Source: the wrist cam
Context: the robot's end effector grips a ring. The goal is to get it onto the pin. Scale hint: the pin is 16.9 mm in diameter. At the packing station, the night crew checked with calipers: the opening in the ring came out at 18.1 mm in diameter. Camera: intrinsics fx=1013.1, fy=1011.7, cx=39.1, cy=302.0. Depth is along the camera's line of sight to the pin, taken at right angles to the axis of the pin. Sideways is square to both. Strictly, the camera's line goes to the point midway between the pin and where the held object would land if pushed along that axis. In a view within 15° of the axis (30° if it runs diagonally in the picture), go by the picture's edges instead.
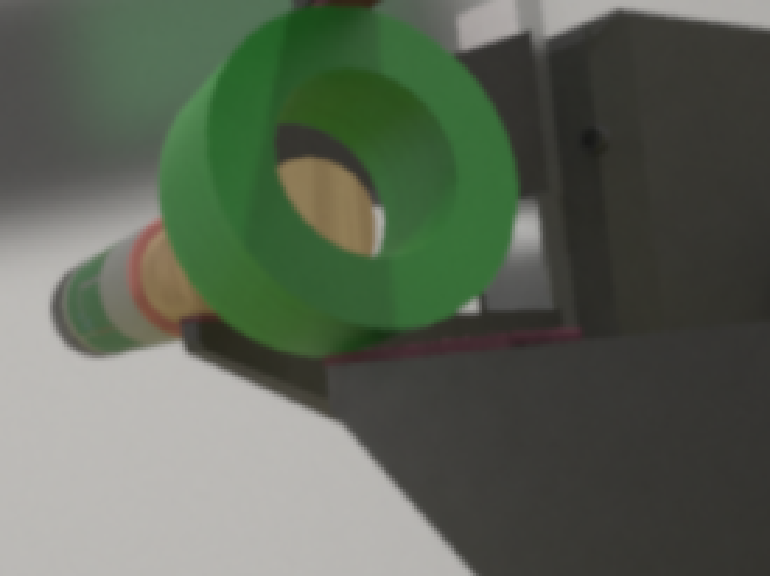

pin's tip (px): x=314, y=225
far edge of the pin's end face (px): x=371, y=202
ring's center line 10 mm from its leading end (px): x=356, y=168
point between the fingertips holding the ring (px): x=333, y=191
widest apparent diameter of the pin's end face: 137 px
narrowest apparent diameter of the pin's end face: 125 px
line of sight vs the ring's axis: 35 degrees
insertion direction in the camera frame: [-0.20, 0.10, 0.98]
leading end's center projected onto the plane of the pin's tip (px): x=224, y=240

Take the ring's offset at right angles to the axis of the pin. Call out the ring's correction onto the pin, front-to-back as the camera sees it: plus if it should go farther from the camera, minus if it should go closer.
+11.6 mm

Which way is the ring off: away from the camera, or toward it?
toward

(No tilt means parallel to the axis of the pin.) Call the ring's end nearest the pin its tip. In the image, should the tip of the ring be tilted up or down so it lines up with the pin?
up

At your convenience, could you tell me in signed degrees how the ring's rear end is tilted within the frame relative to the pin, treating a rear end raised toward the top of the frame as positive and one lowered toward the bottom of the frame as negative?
+7°

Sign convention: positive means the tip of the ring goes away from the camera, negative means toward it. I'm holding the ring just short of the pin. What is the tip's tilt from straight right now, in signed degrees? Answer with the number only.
-6

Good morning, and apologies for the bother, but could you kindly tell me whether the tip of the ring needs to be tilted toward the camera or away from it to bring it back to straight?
Away
